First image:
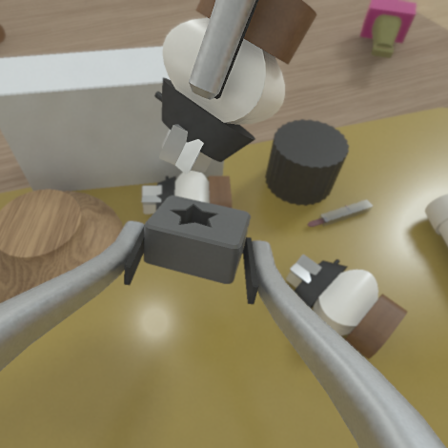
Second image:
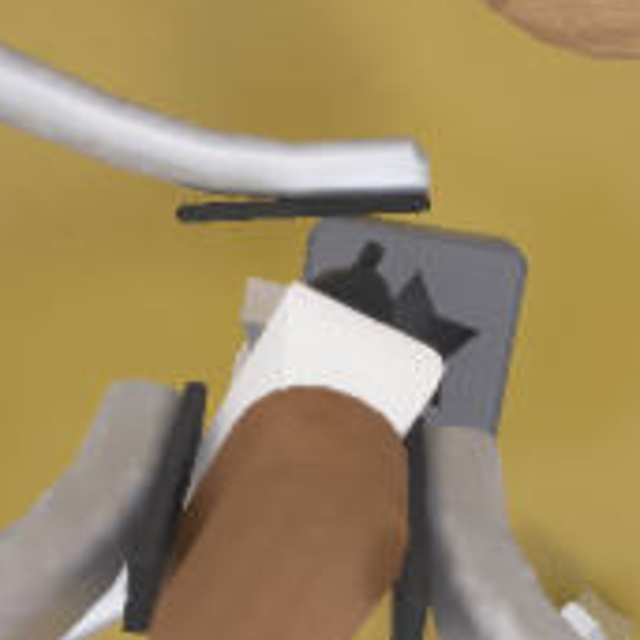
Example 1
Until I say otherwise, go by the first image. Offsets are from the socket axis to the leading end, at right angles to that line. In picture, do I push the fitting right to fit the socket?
Yes

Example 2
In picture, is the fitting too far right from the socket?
No

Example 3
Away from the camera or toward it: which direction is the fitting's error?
Toward the camera.

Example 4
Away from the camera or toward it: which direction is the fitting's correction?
Away from the camera.

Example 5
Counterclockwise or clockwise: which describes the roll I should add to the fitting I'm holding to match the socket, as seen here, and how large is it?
Counterclockwise, 20°.

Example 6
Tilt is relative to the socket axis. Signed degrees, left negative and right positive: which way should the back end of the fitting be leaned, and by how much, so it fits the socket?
-20°

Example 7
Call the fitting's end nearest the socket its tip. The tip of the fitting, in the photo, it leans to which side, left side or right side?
left

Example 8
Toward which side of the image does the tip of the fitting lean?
Left
